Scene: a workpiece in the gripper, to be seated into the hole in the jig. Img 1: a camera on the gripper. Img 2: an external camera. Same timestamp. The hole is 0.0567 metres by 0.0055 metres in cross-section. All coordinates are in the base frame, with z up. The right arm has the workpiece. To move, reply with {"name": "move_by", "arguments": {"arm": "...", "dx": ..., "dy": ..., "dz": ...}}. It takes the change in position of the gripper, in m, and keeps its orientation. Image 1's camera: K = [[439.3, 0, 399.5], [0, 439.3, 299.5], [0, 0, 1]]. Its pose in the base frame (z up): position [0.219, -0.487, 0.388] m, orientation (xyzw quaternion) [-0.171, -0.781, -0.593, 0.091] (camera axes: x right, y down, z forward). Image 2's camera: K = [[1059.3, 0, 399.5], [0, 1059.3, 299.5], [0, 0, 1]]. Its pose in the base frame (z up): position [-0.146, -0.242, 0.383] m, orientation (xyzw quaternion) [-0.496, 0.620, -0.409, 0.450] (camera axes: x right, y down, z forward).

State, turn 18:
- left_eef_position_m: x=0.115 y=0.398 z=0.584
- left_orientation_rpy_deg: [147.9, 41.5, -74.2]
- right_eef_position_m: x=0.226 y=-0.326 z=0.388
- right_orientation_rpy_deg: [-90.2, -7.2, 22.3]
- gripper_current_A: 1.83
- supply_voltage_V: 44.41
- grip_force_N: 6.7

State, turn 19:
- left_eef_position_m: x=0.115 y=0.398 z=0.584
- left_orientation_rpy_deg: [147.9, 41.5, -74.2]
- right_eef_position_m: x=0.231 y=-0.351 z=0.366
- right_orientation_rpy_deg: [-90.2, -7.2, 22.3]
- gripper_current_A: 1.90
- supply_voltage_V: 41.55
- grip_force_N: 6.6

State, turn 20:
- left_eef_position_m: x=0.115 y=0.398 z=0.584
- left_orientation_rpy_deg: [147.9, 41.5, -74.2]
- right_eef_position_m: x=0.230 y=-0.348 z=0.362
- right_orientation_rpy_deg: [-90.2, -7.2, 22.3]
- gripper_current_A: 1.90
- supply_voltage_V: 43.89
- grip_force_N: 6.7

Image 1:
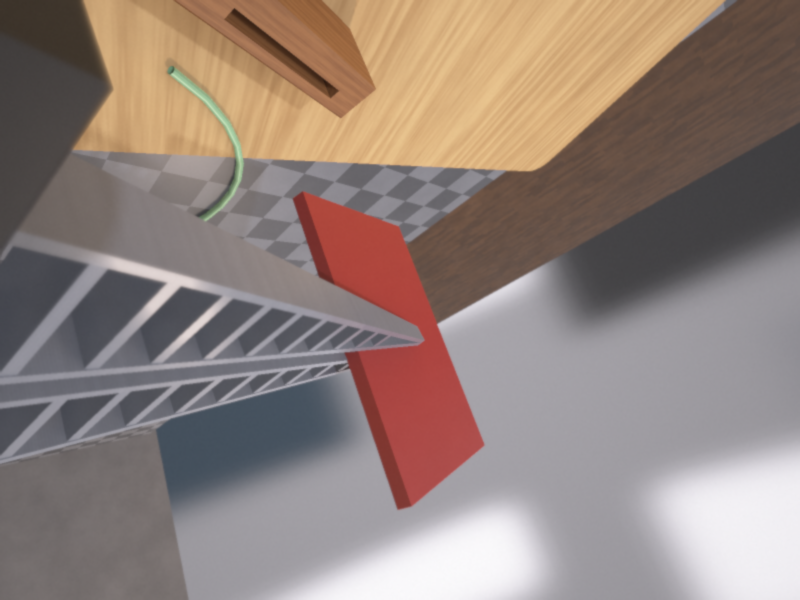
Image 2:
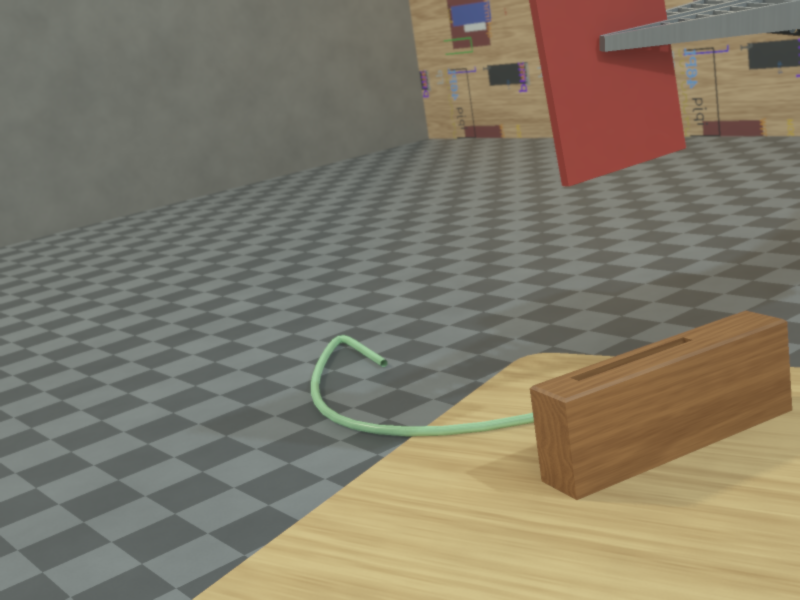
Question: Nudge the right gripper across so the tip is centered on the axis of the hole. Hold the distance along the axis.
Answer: {"name": "move_by", "arguments": {"arm": "right", "dx": 0.003, "dy": 0.004, "dz": 0.000}}
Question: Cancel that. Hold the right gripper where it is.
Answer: {"name": "move_by", "arguments": {"arm": "right", "dx": 0.000, "dy": 0.000, "dz": 0.000}}
